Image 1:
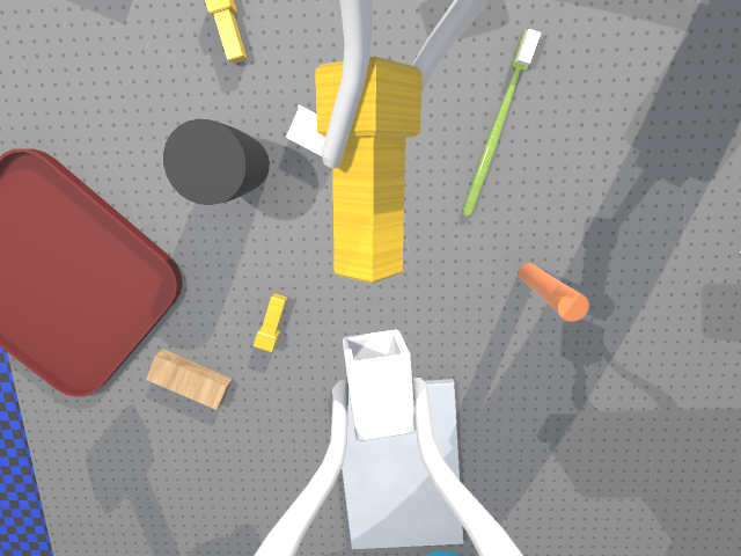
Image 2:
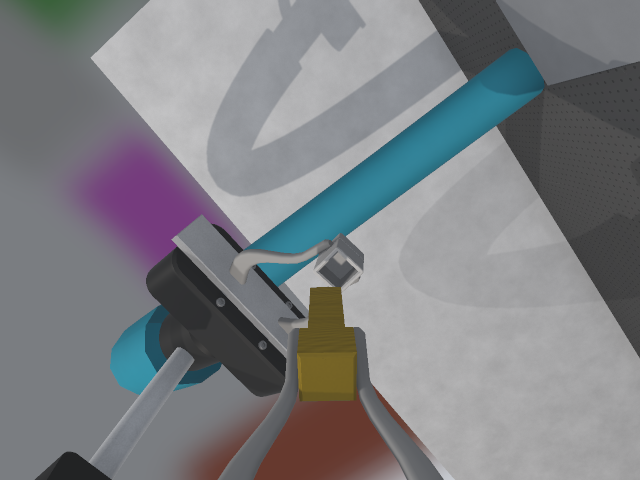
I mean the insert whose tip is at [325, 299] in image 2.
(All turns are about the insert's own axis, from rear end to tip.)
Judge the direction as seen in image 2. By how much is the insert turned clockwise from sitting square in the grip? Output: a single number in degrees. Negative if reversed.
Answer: 0
